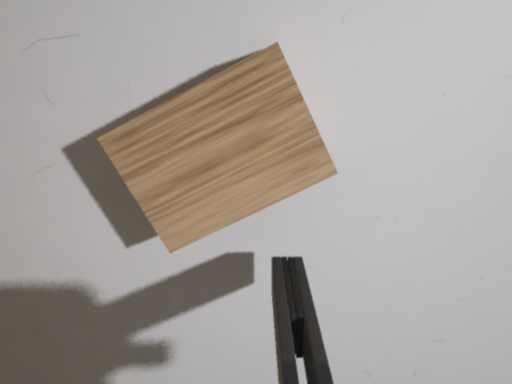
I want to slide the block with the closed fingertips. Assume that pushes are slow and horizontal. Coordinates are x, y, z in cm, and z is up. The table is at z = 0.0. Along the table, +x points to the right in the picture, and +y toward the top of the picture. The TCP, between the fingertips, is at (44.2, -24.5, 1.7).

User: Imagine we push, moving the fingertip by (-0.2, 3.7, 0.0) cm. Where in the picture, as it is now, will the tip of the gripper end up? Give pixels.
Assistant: (283, 161)

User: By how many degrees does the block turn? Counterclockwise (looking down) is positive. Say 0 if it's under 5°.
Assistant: 26

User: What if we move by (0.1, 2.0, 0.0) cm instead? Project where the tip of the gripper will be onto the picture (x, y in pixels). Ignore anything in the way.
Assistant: (291, 214)

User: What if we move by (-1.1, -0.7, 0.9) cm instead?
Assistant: (253, 310)
